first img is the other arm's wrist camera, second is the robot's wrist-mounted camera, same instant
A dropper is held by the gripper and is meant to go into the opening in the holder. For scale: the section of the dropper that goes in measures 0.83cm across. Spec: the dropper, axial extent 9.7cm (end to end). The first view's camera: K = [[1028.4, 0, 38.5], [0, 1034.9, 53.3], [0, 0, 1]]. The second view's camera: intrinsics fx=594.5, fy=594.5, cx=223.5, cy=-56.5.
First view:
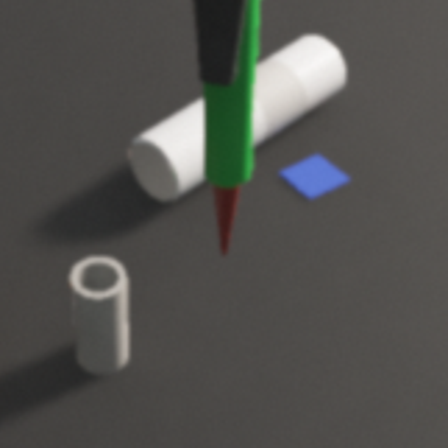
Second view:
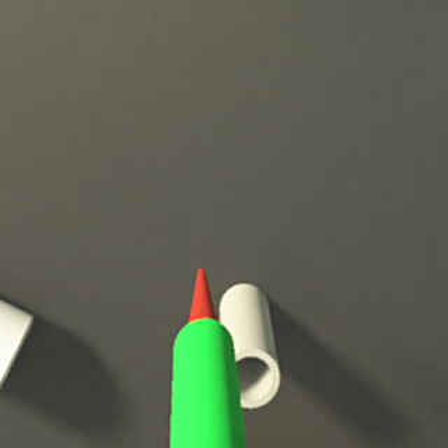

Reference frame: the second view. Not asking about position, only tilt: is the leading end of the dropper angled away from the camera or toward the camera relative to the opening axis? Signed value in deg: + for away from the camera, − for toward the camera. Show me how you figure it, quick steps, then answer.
If it were straight, the dropper would be seen about 27° from end-on
It's seen about 27° from end-on
Its back end leans 27 - 27 = 0°
So: 0
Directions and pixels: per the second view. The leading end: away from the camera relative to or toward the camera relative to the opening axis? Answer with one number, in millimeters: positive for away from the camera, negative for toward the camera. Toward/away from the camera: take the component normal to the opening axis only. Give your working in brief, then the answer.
The second view: leading end at [201, 271], opening at [250, 378]
The first view: leading end at [224, 253], opening at [98, 277]
Let g be the gap along the axis, d the offset away from the second view's camera, and s the offset to the right in the second view
s ≈ -12.1 mm
In the second view it looks -24.0 mm out along the axis: 0.57 g + 0.82 d + 0.04 s = -24.0
In the first view it looks 36.4 mm across the axis (right is positive): -0.93 d - 0.36 s = 36.4
Solving: g = 8.3 mm, d = -34.5 mm
So: -34.5
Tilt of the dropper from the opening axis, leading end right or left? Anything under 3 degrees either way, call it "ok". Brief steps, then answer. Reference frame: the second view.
Leading end at [201, 271]
50 mm back along its center line: [207, 414]
If it were straight, that would be at [197, 414]
The difference has a component of 9.8 px right
At about 5.48 px/mm, that's 9.8 / 5.48 = 1.8 mm
Its back end leans asin(1.8 / 50) = 2° that way, so its leading end points left
So: ok
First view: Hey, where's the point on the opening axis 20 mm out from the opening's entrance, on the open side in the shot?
[95, 226]
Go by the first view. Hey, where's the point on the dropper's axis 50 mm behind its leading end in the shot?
[228, 118]
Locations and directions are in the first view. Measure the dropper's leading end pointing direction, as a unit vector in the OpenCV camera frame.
[0.08, 0.81, 0.58]
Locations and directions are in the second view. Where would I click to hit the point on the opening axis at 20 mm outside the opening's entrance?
[256, 435]
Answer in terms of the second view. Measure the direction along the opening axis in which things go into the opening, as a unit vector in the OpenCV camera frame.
[-0.02, 0.03, 1.00]
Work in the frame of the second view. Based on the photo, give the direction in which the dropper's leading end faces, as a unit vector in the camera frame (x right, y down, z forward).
[-0.06, 0.03, 1.00]
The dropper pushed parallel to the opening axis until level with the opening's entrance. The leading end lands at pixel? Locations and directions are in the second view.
[202, 256]
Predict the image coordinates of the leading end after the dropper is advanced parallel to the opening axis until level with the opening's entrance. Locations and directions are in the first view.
[223, 274]
